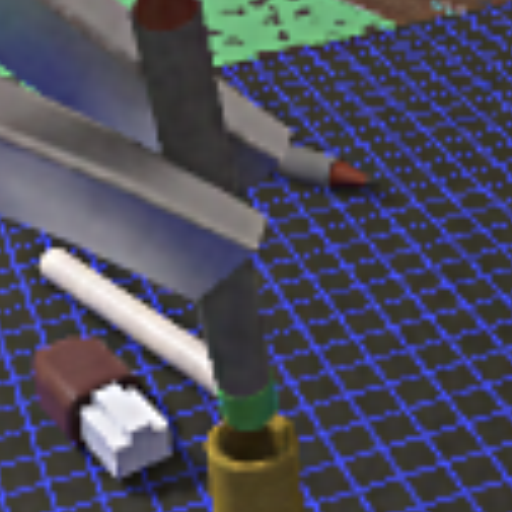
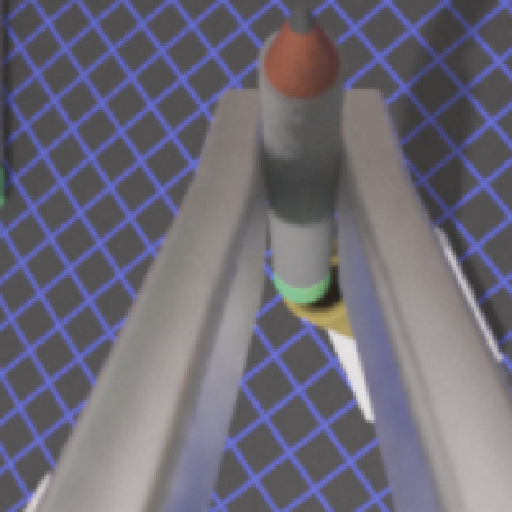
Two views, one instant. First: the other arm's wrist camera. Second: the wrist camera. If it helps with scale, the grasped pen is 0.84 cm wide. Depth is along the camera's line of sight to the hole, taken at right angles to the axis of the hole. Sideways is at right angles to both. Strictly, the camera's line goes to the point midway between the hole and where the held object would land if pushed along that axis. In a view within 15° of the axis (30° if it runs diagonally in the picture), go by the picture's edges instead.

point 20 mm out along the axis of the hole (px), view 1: (239, 316)
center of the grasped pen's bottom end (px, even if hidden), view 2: (302, 277)
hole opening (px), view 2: (320, 279)
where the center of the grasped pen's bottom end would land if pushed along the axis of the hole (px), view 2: (310, 282)
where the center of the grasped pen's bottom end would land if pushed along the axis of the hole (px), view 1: (252, 430)

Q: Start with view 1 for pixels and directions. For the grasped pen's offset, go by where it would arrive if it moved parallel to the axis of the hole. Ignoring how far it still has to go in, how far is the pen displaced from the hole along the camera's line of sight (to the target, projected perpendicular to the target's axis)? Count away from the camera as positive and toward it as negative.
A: +1.6 mm
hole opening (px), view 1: (251, 438)
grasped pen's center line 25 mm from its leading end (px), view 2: (302, 229)

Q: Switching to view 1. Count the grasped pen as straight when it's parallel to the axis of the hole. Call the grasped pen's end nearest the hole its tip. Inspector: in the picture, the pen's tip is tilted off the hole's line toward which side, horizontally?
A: Right

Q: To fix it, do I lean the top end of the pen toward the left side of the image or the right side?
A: Right side
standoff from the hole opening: 3.8 mm
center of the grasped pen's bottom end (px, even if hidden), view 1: (250, 408)

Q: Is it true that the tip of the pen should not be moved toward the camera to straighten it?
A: No

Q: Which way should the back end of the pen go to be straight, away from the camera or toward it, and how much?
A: Away from the camera, 20 degrees.
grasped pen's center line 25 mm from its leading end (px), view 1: (227, 300)

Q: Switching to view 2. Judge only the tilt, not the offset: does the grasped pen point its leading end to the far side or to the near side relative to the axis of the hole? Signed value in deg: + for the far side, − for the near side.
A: 16

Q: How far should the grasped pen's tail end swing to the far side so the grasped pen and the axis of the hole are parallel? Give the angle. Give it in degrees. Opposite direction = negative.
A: 16
